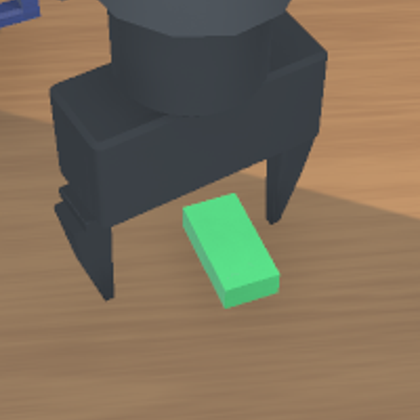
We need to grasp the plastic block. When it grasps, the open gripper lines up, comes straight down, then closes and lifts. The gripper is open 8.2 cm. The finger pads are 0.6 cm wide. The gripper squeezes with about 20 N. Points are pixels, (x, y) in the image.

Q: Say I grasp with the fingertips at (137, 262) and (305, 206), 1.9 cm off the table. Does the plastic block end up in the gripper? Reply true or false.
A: false
